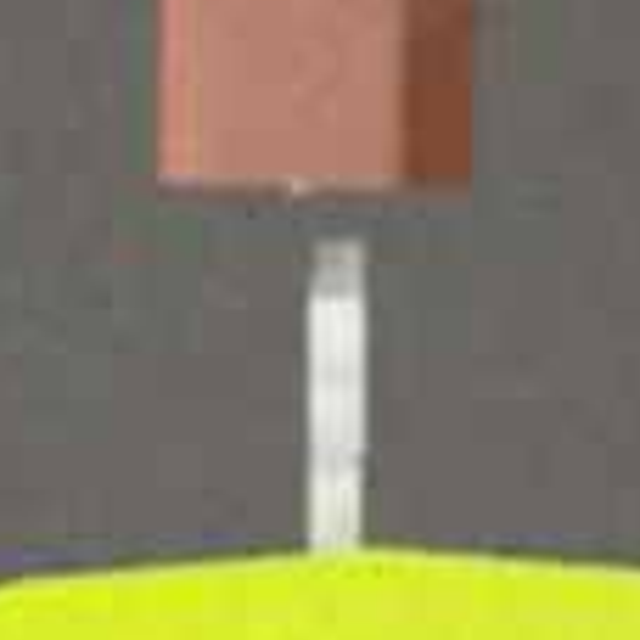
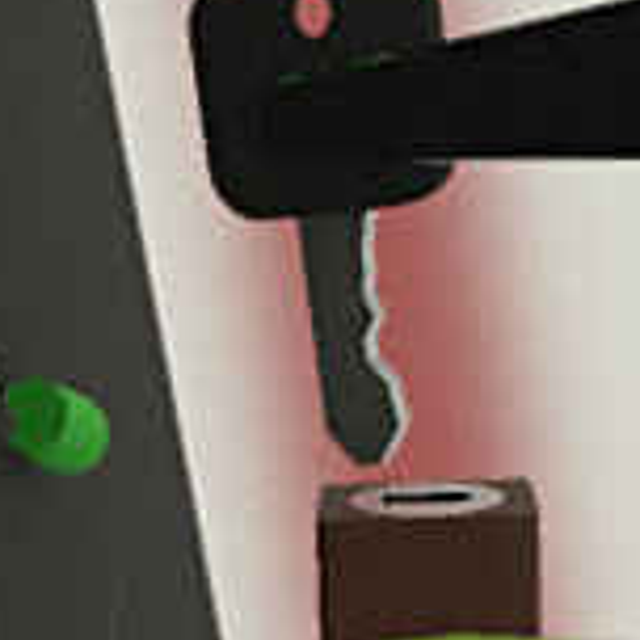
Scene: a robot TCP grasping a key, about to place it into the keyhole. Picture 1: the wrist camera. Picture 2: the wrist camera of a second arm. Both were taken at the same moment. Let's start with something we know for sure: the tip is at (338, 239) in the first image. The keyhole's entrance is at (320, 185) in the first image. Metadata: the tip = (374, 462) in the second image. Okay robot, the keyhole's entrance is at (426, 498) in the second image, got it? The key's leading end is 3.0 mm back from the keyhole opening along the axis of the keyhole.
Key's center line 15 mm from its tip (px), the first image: (335, 498)
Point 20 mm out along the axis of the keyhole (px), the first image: (310, 545)
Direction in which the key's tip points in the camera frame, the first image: [0.01, -0.99, -0.13]
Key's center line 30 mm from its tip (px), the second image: (321, 78)
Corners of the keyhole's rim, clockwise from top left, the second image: (383, 495), (469, 493), (471, 502), (383, 505)
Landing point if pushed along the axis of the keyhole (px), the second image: (375, 500)
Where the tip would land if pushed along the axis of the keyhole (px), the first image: (339, 186)
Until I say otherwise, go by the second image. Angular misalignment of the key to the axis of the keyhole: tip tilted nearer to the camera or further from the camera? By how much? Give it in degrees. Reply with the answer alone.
Nearer, 0.8 degrees
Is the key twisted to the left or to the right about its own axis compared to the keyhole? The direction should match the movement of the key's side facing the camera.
Left
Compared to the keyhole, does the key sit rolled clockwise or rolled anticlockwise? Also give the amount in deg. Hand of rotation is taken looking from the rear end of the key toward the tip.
Clockwise, 16.7 degrees
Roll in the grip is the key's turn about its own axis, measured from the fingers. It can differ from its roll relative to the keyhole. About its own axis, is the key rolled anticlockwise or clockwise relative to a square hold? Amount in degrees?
0.0 degrees
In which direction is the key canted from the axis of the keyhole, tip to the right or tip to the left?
Right
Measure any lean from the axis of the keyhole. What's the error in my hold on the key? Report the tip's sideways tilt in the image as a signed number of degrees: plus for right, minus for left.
6.0°
